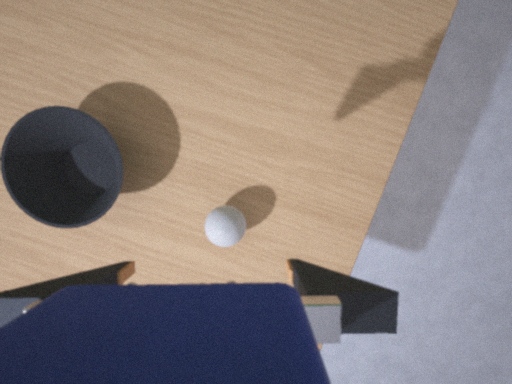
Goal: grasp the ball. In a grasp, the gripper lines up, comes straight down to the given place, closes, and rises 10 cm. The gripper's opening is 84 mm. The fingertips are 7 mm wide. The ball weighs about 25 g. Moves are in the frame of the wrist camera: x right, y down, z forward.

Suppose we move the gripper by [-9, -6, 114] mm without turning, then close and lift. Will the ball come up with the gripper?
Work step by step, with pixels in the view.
Open fingertips: [182, 226] and [263, 224]
Their height above the table: 26 mm
Way in: clear.
The fingers overlap it by 17 mm from their tips.
Width at the pads: 42 mm
Once gripped, the pads press on it about 10° from head-on.
Weight: about 25 g
Center of mass: [225, 225], 2 mm horizontally from the middle of where it's gripped
The pads can hold that.
Answer: Yes.

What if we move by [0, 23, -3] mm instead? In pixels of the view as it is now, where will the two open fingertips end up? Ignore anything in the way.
[132, 310] and [286, 308]

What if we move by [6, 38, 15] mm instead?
[157, 320] and [292, 318]

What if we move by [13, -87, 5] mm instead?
[162, 113] and [307, 111]

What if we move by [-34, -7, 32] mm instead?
[110, 241] and [231, 239]

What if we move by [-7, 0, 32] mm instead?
[148, 252] and [270, 250]

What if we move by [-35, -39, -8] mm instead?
[60, 196] and [221, 193]

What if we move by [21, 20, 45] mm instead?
[194, 274] and [306, 272]
